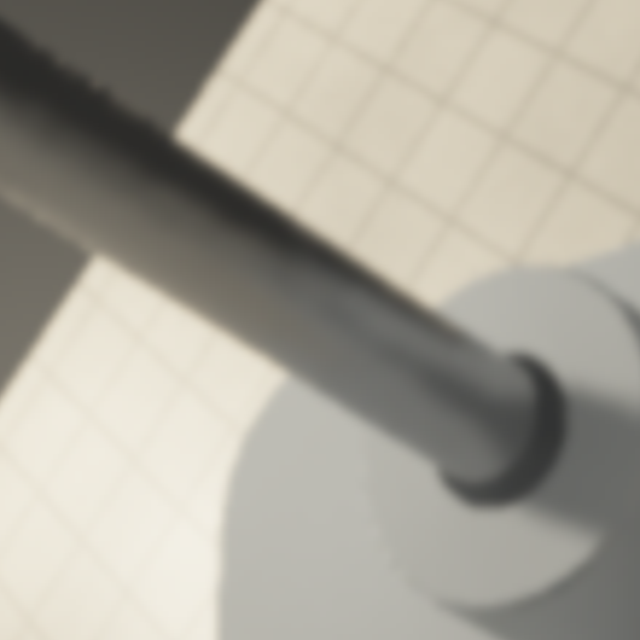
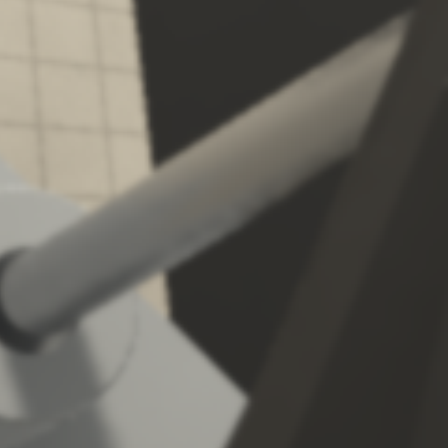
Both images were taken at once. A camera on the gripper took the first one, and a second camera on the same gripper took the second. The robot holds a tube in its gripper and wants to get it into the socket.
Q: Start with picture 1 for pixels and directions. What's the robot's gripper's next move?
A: It's lined up and straight, so slide it straight in.
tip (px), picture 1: [481, 417]
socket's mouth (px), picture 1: [499, 429]
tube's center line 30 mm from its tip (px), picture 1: [135, 194]
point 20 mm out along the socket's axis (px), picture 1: [278, 286]
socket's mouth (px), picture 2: [31, 299]
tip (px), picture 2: [43, 292]
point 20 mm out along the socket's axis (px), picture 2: [182, 207]
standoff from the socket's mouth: 2 mm
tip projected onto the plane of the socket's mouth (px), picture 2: [31, 299]
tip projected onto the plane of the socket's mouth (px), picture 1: [499, 429]
